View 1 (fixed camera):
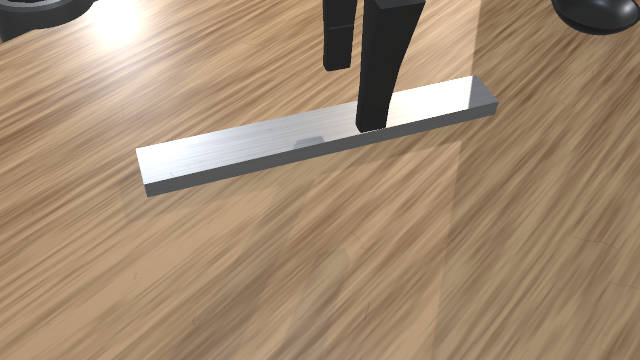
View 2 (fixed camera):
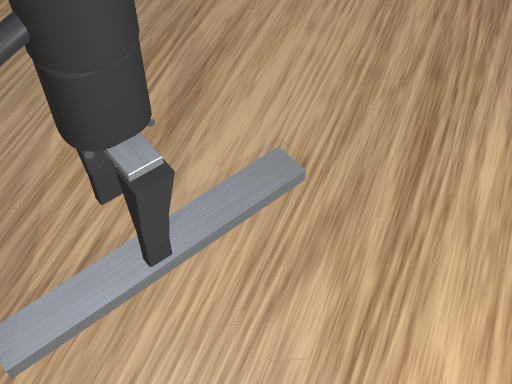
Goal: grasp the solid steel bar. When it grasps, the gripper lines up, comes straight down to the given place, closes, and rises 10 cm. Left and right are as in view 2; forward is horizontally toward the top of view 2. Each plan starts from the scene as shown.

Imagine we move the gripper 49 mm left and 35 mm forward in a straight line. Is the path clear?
Yes

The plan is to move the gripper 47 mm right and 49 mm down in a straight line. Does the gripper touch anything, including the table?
Yes.

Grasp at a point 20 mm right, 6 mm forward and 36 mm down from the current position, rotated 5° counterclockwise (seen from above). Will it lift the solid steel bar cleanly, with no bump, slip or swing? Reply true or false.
true

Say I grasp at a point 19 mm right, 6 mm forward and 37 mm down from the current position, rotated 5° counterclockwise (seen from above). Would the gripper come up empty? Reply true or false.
false

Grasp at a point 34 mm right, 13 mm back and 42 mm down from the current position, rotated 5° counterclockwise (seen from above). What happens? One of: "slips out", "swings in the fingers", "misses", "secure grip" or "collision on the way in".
collision on the way in

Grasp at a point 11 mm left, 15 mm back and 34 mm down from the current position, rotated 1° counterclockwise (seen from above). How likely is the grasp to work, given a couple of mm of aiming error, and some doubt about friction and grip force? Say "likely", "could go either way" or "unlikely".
could go either way

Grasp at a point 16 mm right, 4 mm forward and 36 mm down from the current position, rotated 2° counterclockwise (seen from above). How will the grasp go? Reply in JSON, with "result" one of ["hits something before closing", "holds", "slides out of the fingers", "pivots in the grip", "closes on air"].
{"result": "holds"}

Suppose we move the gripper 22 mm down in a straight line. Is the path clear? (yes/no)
yes
